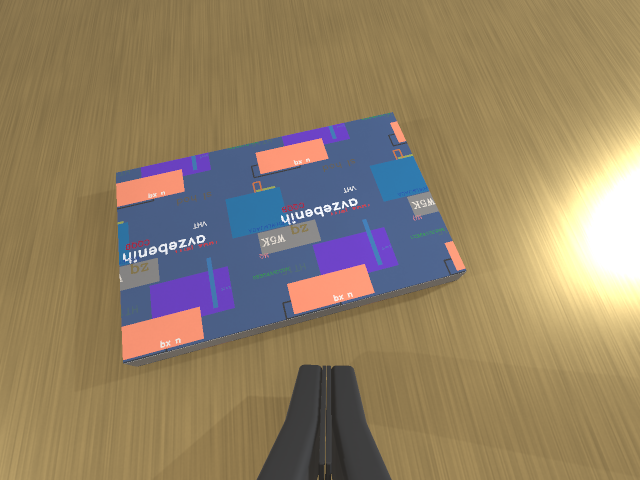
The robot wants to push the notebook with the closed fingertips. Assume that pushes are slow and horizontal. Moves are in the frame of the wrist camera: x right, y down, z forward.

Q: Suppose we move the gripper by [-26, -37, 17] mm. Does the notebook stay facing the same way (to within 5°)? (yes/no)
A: no

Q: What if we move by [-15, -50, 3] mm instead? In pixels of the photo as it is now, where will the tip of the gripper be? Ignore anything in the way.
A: [285, 254]
